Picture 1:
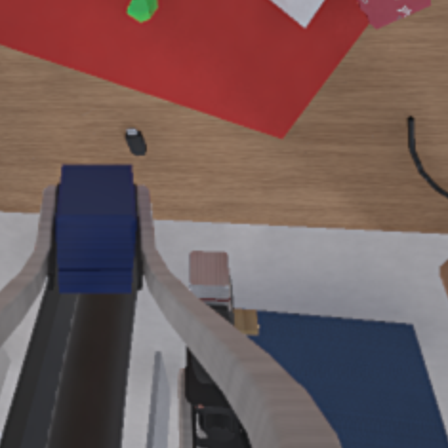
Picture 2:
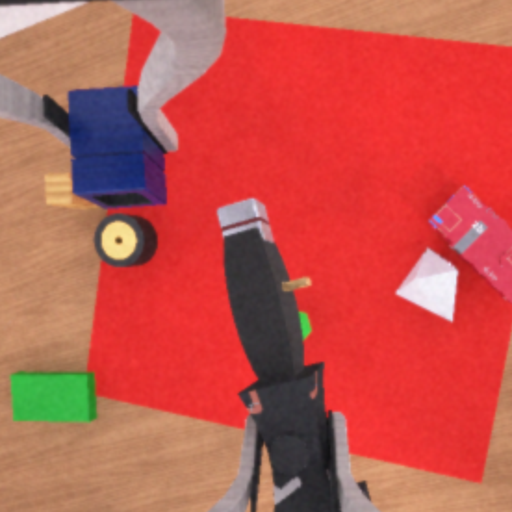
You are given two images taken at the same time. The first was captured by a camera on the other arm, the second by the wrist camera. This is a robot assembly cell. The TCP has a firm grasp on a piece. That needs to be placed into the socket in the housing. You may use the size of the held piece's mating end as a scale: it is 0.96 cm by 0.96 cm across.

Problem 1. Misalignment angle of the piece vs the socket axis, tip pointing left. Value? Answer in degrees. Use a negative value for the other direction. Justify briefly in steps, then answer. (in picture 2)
Tip at (241, 206)
50 mm back along its center line: (293, 412)
If it were straight, that would be at (256, 419)
The difference has a component of 35.7 px right
At about 4.31 px/mm, that's 35.7 / 4.31 = 8.3 mm
Its rear end leans asin(8.3 / 50) = 10° that way, so its tip points left
Answer: 10
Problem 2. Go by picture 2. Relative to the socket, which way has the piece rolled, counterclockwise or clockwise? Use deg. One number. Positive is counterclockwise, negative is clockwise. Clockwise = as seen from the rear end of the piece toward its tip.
10
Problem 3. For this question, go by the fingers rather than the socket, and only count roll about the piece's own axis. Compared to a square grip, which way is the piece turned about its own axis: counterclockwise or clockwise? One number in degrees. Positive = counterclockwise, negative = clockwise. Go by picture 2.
11
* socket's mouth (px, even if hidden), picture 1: (95, 262)
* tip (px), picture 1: (208, 267)
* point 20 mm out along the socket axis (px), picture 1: (94, 313)
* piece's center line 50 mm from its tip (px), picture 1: (217, 376)
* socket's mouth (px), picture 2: (123, 200)
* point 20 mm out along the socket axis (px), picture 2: (128, 284)
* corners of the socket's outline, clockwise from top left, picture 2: (90, 196), (138, 192), (153, 203), (110, 206)
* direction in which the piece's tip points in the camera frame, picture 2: [-0.25, -0.97, 0.07]
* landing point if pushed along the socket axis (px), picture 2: (240, 192)
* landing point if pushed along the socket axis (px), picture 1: (210, 258)
